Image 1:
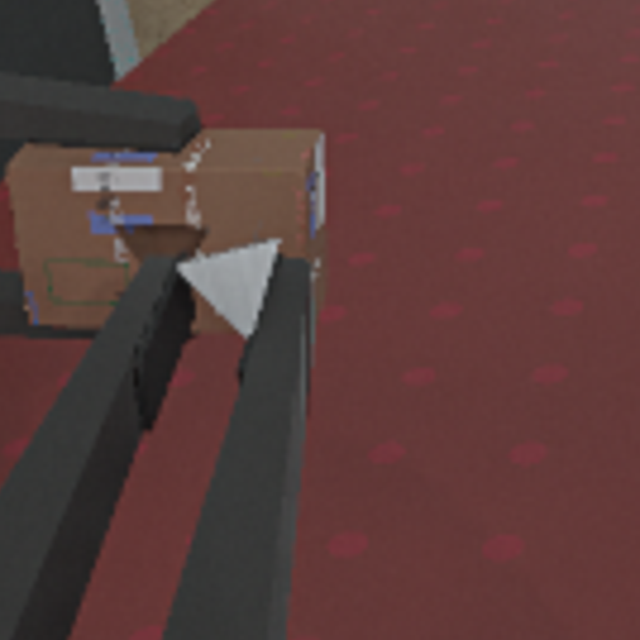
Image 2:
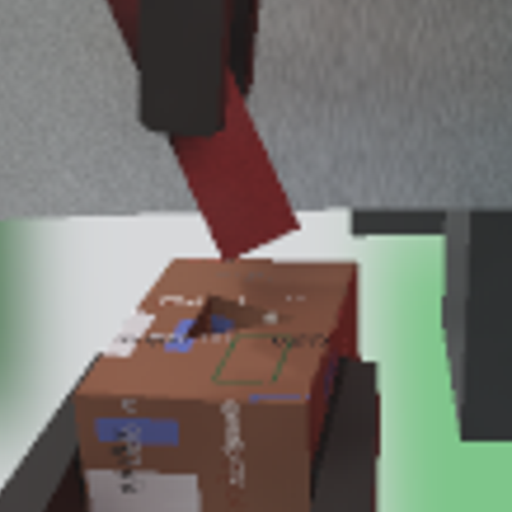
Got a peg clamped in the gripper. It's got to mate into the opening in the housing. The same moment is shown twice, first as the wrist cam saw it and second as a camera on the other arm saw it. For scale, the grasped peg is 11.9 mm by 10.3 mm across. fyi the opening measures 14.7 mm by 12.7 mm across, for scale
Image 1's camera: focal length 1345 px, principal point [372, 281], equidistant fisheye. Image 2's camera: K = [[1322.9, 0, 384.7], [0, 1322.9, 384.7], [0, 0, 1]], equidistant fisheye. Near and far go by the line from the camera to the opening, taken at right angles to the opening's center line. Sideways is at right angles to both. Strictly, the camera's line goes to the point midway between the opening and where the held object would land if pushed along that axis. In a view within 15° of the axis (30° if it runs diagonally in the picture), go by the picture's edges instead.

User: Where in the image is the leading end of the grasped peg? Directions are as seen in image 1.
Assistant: [227, 274]

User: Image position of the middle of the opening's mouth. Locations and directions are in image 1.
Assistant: [163, 252]

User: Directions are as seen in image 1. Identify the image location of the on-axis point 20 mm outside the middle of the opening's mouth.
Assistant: [125, 320]

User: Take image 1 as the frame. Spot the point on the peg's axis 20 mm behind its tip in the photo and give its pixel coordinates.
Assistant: [231, 278]

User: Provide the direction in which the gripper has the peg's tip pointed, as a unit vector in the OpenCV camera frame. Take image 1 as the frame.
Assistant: [-0.13, -0.03, 0.99]

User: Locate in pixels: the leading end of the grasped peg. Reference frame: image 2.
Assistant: [251, 250]

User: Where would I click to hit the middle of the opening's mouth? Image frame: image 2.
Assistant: [230, 317]

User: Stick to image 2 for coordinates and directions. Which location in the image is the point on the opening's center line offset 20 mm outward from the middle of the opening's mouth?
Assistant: [221, 157]

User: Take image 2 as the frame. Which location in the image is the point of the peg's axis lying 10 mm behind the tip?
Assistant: [219, 178]

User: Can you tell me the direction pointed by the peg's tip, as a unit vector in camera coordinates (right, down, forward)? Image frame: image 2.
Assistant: [0.41, 0.91, 0.12]

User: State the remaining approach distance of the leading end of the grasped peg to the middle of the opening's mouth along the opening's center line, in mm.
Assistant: 4.9 mm

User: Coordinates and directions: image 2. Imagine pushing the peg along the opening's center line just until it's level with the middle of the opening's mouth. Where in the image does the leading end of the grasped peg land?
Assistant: [253, 286]

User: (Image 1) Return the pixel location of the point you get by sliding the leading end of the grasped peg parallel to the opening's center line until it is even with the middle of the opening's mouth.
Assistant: [234, 258]

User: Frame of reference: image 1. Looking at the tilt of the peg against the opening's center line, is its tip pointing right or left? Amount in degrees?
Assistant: 0 degrees

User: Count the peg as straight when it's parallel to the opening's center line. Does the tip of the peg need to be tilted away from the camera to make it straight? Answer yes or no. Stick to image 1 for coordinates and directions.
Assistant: no

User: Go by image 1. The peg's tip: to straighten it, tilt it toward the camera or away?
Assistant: Toward, by 29°.

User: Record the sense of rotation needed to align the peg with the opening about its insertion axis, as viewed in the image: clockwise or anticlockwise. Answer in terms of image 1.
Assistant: clockwise

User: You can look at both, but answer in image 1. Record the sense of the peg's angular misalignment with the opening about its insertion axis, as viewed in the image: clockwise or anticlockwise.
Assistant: anticlockwise
